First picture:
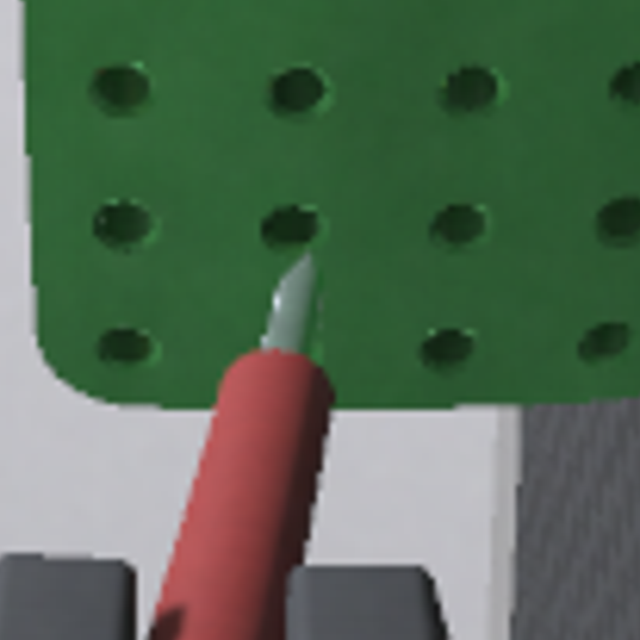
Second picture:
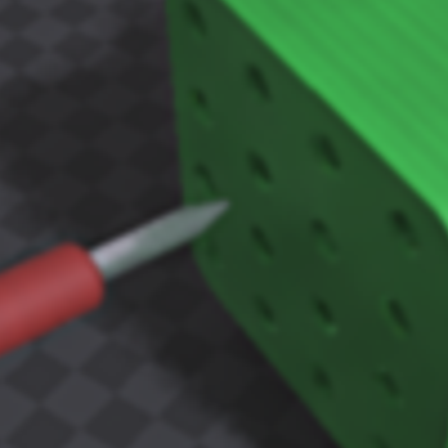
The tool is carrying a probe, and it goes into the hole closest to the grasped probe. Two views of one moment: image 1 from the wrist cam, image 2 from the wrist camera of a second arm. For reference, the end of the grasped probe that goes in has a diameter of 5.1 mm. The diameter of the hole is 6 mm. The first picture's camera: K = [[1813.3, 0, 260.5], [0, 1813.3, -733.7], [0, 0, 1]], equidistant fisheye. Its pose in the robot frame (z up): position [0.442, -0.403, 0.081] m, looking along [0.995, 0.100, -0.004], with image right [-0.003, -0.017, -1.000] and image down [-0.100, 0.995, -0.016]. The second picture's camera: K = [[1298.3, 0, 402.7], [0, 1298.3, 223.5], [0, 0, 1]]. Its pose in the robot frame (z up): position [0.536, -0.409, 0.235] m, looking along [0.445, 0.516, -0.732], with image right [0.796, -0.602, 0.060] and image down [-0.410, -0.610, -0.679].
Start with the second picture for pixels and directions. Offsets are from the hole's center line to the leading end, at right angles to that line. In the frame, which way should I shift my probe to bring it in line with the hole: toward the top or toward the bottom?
top

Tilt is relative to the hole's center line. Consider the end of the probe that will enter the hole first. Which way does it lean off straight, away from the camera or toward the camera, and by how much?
Away from the camera, 11°

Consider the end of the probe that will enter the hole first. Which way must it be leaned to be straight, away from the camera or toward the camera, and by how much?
Toward the camera, 11°

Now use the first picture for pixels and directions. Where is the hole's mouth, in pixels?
(294, 230)

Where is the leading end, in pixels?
(310, 255)

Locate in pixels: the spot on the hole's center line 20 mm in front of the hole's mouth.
(297, 334)

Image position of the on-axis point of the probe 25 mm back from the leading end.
(283, 369)

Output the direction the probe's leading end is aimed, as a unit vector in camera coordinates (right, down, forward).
[0.13, 0.03, 0.99]

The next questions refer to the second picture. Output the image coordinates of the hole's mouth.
(259, 170)

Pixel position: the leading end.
(227, 203)

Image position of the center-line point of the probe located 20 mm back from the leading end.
(130, 250)

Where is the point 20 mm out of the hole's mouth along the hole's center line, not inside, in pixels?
(158, 217)

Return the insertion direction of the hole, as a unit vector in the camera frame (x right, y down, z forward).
[0.80, -0.41, 0.44]

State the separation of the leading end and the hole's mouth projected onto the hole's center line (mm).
8.1

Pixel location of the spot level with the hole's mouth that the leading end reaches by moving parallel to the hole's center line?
(267, 184)

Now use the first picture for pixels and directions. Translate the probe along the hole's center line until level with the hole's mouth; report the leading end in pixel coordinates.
(308, 215)
